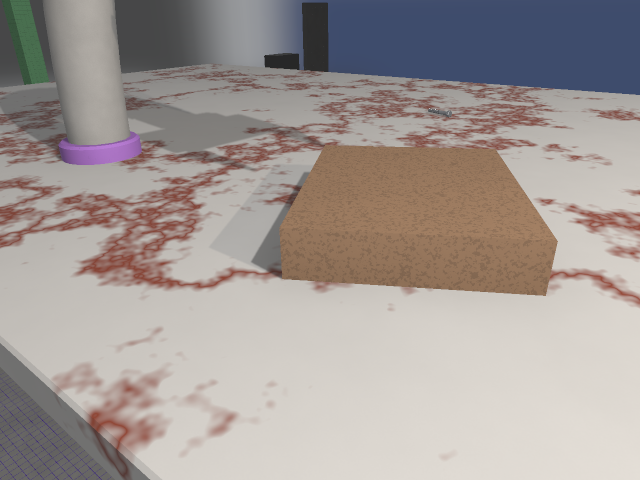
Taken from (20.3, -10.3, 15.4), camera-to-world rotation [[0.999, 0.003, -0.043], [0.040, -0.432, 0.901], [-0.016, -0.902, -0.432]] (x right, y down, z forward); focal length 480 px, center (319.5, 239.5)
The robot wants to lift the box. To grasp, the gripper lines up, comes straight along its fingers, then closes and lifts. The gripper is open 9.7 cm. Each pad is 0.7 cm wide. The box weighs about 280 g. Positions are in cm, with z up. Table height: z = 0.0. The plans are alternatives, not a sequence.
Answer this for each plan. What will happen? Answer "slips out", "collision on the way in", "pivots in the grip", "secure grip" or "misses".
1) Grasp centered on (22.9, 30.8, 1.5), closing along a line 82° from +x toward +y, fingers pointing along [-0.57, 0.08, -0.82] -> collision on the way in
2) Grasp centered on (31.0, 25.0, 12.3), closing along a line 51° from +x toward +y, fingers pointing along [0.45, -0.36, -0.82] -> misses
